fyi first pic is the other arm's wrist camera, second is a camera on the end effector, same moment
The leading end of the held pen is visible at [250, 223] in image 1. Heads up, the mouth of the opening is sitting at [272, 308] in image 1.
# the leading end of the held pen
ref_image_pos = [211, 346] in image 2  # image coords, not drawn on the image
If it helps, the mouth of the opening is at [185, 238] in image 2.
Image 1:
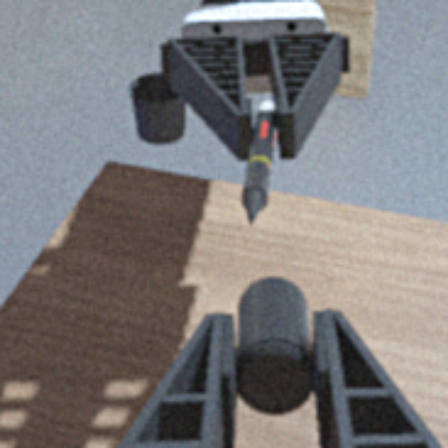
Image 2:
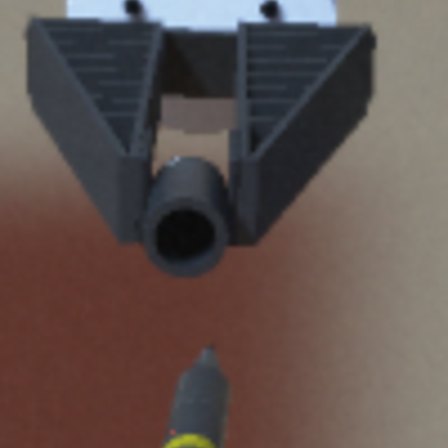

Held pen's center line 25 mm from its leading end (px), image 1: [255, 189]
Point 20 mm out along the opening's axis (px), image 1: [271, 267]
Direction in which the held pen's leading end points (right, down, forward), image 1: [-0.05, 0.28, -0.96]
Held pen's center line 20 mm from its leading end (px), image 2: [201, 399]
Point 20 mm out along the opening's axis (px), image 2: [182, 275]
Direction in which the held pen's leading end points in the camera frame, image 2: [0.08, -0.28, 0.96]
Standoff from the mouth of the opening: 48.5 mm
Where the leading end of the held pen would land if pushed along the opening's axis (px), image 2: [214, 244]
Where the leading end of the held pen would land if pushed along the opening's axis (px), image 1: [249, 313]
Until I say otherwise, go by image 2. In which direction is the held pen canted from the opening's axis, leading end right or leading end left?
Right
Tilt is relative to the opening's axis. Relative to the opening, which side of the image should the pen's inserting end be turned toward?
Left
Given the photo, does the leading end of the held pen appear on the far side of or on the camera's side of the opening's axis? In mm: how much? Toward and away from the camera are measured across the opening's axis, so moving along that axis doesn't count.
0.8 mm to the far side
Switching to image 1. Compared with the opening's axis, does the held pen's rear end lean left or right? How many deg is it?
3 degrees right
